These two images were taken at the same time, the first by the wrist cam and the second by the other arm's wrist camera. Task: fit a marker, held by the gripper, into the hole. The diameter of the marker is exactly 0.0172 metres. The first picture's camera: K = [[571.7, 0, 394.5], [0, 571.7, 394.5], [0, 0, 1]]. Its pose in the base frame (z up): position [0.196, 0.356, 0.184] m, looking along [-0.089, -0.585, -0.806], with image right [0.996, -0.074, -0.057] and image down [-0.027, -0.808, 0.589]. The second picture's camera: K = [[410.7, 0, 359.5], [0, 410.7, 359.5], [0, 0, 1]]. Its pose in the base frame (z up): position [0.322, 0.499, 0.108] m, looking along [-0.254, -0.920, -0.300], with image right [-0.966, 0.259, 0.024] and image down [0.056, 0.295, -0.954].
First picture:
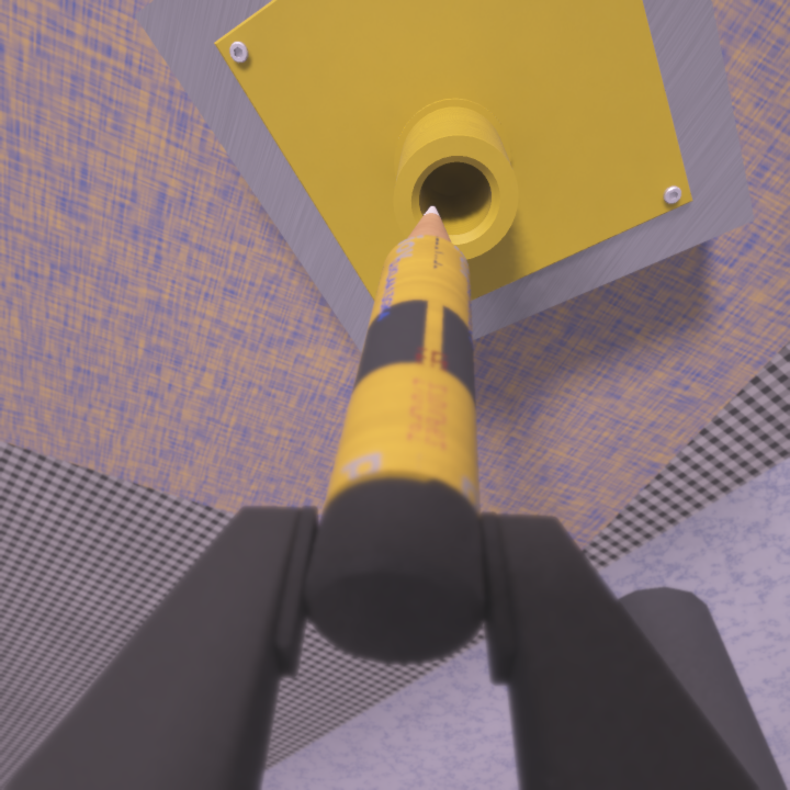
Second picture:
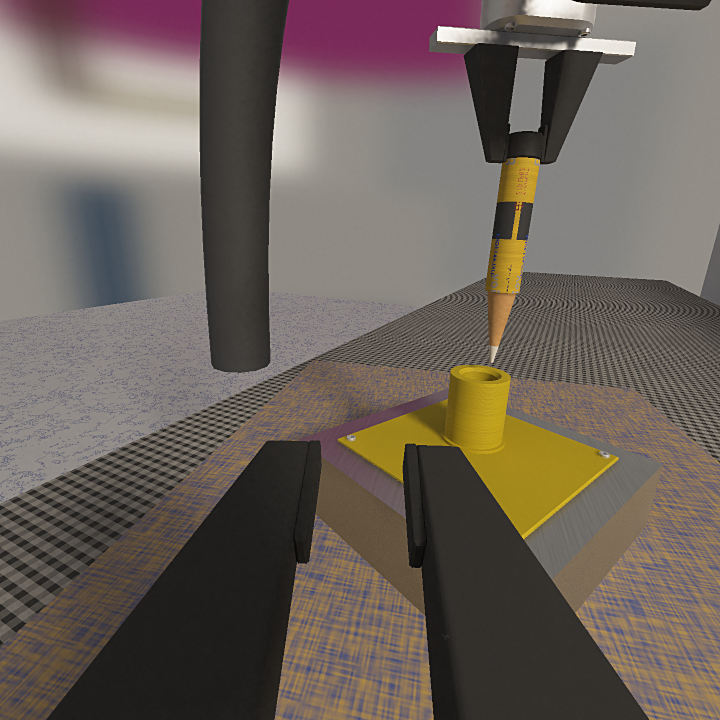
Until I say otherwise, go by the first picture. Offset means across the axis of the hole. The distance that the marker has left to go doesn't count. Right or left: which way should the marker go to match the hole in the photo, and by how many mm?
Right, 5.9 mm
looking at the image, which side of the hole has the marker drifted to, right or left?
left
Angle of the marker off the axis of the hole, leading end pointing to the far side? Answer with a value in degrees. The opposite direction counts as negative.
-1
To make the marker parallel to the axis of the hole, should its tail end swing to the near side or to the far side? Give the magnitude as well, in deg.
1° to the near side
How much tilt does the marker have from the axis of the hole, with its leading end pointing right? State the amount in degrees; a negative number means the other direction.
2
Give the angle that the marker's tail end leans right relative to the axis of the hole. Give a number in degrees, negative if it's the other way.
-2
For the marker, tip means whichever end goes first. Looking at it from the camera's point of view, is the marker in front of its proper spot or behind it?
front
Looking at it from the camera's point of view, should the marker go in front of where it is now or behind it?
behind
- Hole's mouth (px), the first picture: (455, 202)
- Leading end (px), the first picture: (432, 209)
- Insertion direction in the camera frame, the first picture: [0.06, -0.59, 0.81]
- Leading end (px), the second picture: (491, 362)
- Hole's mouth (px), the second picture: (480, 373)
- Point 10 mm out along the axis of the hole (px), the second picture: (482, 356)
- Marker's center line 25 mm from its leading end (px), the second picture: (497, 317)
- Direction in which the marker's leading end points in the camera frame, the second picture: [-0.05, 0.96, 0.28]
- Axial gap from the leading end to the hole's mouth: 6.6 mm
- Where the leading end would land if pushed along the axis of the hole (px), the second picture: (489, 373)
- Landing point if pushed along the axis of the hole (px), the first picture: (432, 201)
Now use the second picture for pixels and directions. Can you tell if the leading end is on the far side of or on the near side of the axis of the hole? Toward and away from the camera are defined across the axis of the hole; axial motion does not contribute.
Far side
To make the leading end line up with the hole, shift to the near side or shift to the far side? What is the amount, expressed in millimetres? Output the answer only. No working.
2.8 mm to the near side
